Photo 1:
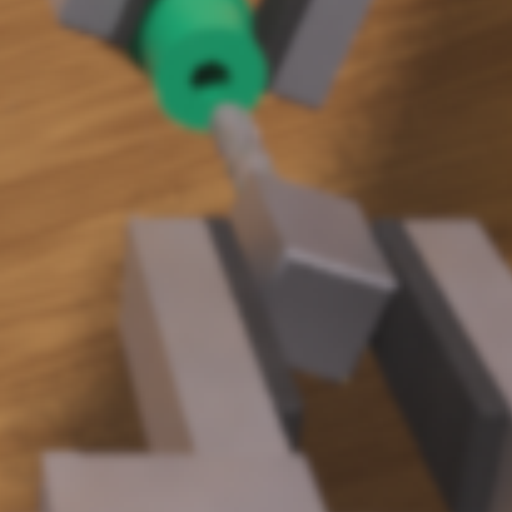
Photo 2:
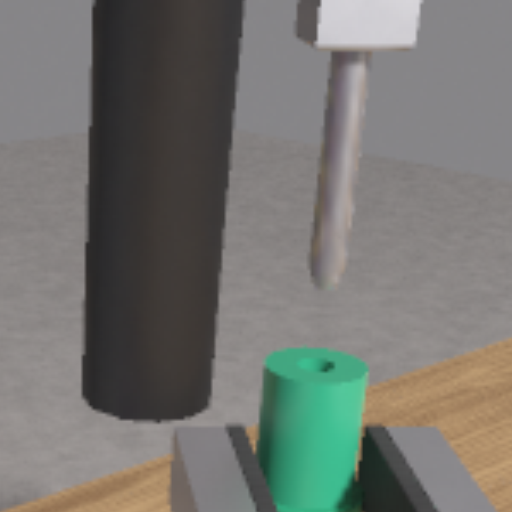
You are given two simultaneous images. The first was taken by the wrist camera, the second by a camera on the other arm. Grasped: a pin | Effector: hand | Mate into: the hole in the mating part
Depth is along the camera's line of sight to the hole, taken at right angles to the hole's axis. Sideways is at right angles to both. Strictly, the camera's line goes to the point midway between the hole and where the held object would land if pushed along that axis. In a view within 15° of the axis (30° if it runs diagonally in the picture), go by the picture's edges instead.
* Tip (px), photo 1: (225, 114)
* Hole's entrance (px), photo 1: (210, 79)
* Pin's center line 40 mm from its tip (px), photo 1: (309, 303)
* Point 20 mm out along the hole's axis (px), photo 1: (244, 156)
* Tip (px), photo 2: (324, 287)
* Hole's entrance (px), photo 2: (315, 364)
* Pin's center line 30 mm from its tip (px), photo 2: (355, 12)
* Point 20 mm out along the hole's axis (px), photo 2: (334, 197)
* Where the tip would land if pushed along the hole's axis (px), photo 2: (315, 364)
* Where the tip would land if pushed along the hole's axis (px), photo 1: (210, 79)
